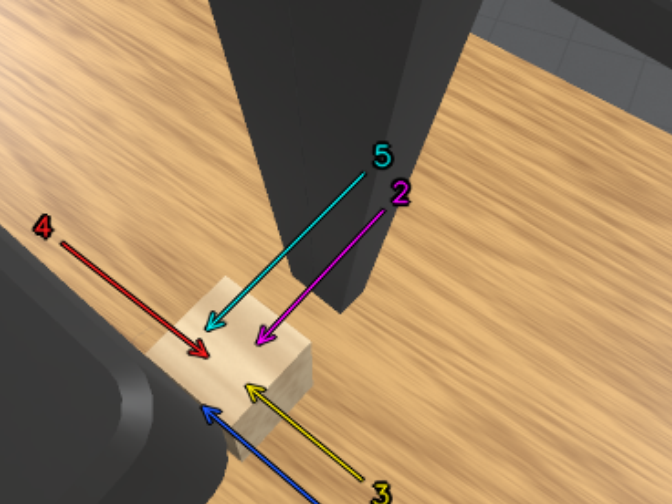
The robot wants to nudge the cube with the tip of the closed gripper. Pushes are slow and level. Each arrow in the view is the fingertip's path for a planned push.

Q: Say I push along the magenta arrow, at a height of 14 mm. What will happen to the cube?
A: It slides along with almost no turn.
